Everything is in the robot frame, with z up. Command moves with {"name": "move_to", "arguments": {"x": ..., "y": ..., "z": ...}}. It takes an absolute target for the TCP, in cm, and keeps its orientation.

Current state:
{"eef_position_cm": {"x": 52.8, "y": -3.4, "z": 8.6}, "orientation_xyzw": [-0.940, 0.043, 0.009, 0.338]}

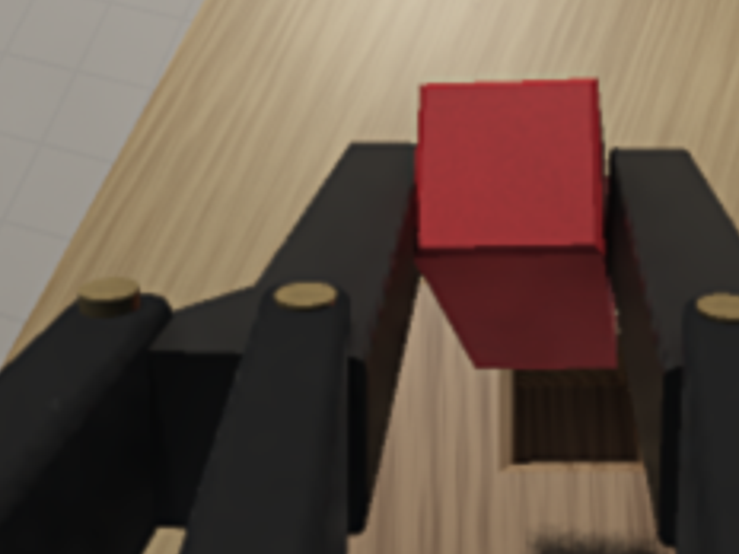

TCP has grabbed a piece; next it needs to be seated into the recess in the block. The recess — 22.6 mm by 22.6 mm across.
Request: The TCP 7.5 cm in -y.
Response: {"name": "move_to", "arguments": {"x": 52.8, "y": -10.9, "z": 8.6}}
